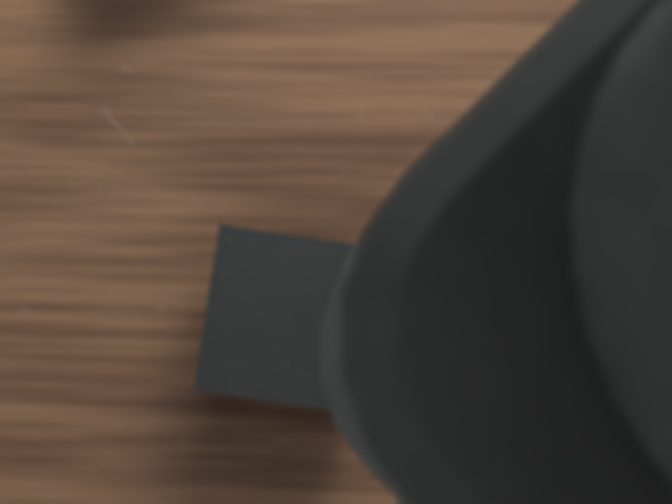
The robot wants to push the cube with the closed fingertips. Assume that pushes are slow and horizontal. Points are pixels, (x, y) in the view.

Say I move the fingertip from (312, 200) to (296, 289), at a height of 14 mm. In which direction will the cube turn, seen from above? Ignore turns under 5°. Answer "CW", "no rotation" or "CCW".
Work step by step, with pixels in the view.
In the view, it goes mostly down.
The center of mass is at (288, 322).
The push's line passes through the center of mass.
Pushing down, through the center of mass, slides it with almost no turn.
Answer: no rotation
